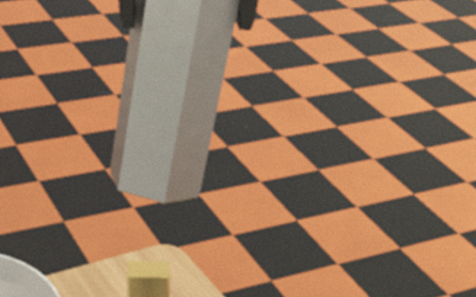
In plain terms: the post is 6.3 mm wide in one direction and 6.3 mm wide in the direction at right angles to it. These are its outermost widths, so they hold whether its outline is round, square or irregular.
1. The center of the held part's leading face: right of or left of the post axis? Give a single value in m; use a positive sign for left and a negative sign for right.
-0.0005

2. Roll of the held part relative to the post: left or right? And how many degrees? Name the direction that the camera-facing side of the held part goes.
Right, 12.3°

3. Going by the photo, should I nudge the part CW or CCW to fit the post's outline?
Nudge it 12.3° CW.

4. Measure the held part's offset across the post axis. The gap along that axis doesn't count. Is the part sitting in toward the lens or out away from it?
out

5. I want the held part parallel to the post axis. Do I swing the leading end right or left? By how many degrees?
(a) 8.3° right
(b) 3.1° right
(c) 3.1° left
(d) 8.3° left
a
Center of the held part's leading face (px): (153, 185)
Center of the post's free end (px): (148, 269)
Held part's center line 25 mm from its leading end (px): (183, 16)
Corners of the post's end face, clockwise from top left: (128, 260), (169, 261), (170, 277), (127, 277)
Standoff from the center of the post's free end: 0.0098 m
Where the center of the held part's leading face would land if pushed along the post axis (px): (152, 244)
